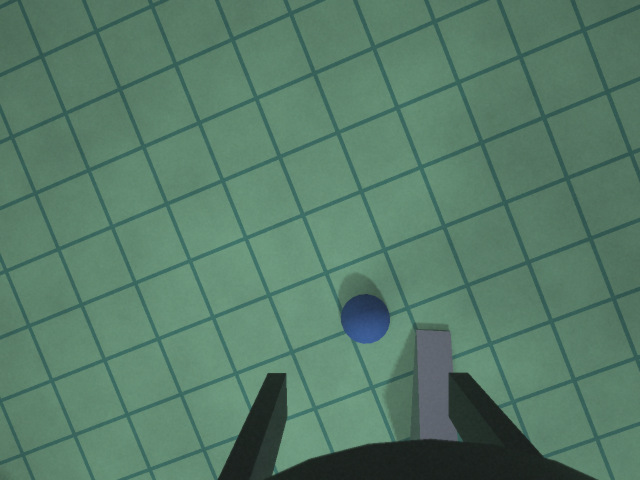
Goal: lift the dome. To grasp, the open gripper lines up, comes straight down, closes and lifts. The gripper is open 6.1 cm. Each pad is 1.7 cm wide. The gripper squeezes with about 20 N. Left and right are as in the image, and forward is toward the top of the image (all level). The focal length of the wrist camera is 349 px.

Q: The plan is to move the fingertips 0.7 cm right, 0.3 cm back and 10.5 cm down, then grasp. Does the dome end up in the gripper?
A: No

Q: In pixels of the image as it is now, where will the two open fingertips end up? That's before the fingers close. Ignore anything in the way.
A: (319, 325) and (409, 324)

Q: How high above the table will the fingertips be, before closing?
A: 1.3 cm
